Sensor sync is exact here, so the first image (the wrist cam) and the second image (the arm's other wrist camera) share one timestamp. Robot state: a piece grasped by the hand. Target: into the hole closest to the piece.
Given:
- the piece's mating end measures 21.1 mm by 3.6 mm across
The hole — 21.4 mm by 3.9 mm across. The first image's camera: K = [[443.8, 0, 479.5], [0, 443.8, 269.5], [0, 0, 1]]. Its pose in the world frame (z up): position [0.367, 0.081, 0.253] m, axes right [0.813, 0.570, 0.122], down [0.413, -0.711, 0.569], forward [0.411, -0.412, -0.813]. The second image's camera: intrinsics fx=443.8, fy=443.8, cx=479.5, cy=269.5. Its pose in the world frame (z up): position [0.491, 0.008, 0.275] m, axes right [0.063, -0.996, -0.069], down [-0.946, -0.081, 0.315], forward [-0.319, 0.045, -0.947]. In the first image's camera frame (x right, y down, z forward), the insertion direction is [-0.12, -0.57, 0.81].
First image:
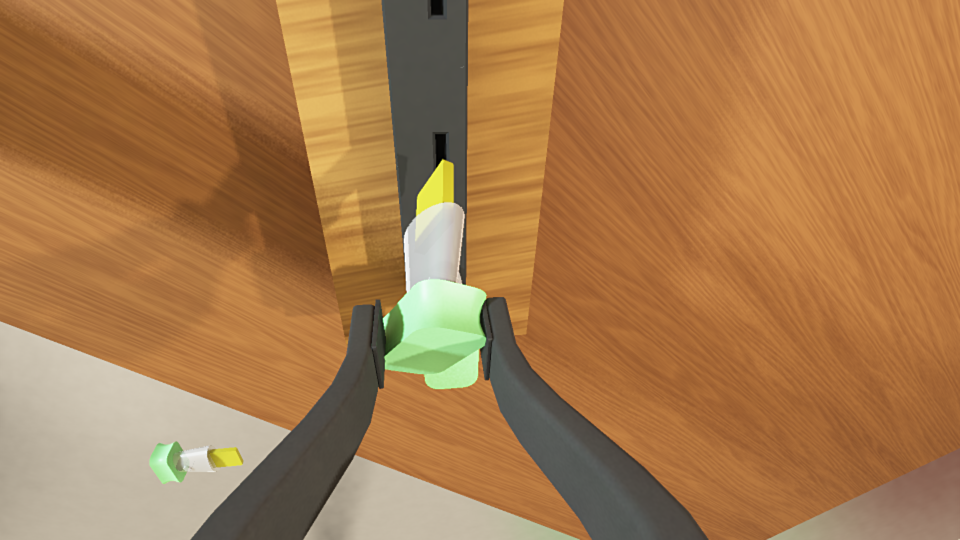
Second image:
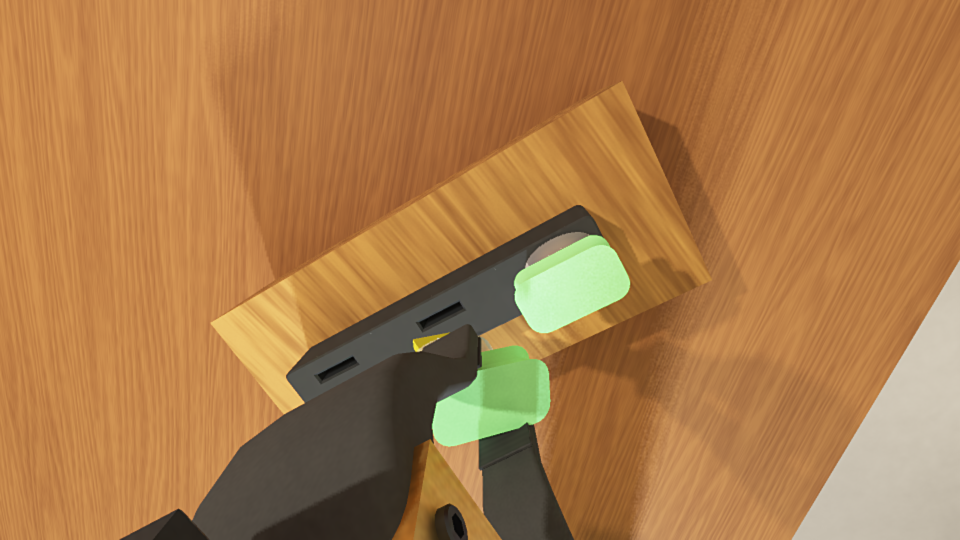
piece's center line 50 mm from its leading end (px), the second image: (479, 385)
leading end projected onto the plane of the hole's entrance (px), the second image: (443, 322)
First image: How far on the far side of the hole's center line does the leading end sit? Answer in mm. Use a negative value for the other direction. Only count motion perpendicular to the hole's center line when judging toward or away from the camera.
-0.8
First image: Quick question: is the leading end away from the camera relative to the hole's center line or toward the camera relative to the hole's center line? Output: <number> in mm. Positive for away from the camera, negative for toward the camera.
-0.8
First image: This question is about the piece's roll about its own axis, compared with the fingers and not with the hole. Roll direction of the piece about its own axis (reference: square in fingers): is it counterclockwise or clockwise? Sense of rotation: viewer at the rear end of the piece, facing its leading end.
clockwise
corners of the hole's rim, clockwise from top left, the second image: (418, 323), (459, 302), (463, 309), (423, 330)
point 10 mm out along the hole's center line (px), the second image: (437, 326)
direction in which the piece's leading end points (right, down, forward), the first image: [-0.03, -0.87, 0.50]
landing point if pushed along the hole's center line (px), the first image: (432, 162)
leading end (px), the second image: (437, 338)
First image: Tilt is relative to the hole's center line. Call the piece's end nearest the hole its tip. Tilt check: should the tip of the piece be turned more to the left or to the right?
left
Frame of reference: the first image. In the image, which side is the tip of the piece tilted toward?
Right
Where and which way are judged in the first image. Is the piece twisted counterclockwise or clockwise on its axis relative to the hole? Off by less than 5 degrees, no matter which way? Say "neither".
clockwise
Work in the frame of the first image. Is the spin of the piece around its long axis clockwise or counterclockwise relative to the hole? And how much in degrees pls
clockwise, 27 degrees
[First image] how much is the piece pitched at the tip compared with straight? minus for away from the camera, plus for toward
+25°
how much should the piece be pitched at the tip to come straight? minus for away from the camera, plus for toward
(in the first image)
-25°
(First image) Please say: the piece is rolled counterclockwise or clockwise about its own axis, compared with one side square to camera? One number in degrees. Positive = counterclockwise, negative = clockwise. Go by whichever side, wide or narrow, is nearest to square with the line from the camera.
-24
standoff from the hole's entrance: 15.8 mm
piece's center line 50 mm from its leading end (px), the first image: (430, 313)
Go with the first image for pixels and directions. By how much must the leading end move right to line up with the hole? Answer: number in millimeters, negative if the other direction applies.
3.1
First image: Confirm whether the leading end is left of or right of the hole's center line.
left
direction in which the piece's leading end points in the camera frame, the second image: [-0.34, -0.15, 0.93]
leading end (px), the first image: (434, 179)
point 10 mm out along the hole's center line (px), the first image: (442, 174)
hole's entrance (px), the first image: (441, 163)
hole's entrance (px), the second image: (440, 316)
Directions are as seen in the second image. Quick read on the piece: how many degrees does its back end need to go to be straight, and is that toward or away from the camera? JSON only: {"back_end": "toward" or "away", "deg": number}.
{"back_end": "away", "deg": 17}
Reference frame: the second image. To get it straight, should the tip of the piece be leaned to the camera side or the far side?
Lean it 17° to the camera side.
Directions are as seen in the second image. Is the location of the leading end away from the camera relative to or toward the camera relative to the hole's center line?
away
